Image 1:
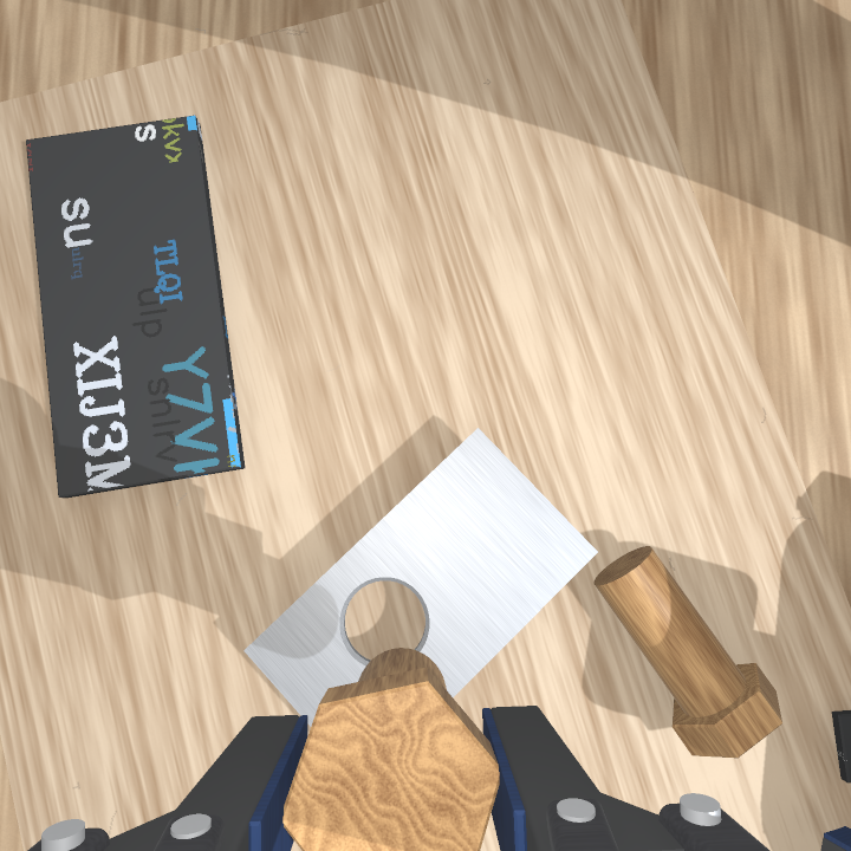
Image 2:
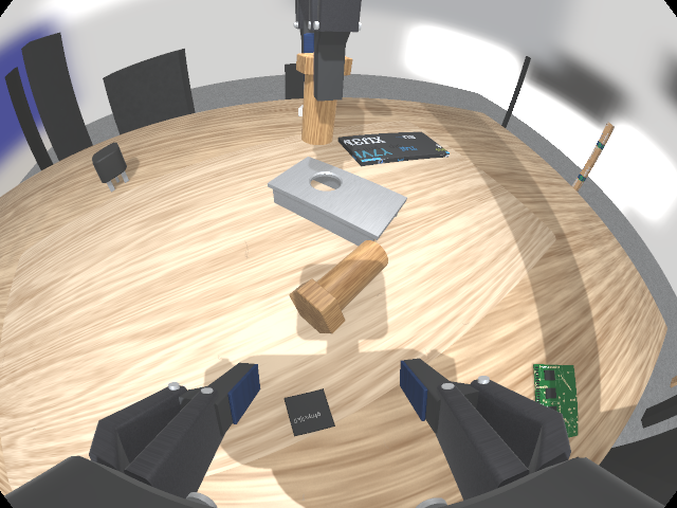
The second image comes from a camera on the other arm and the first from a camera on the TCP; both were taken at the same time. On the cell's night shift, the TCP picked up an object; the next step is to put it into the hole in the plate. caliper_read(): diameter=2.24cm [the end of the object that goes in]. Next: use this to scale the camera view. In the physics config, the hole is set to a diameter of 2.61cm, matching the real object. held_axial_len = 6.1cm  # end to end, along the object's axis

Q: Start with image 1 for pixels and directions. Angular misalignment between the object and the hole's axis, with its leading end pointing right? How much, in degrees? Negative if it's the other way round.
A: 0

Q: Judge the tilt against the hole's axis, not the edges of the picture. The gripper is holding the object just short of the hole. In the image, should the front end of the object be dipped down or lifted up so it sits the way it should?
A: up

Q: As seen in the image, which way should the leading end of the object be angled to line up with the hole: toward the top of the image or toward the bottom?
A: top

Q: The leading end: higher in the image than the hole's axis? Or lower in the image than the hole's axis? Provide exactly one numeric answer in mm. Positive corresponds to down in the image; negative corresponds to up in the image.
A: +9.5

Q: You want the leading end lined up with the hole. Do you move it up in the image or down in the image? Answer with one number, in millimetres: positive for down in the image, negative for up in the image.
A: -9.5

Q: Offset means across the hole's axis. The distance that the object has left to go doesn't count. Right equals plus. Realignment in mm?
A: -6.2 mm

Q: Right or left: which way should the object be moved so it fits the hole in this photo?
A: left
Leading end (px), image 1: (401, 695)
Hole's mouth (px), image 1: (384, 623)
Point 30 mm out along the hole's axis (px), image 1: (379, 643)
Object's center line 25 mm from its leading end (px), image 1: (398, 725)
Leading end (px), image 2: (317, 138)
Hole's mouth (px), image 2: (325, 180)
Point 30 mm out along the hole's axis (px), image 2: (327, 149)
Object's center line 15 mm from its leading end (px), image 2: (318, 119)
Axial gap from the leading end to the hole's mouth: 43.4 mm
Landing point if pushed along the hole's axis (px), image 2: (315, 186)
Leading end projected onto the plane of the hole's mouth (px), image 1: (404, 654)

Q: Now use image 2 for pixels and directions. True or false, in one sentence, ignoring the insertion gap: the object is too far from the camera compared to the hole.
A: False, it is not too far from the camera.
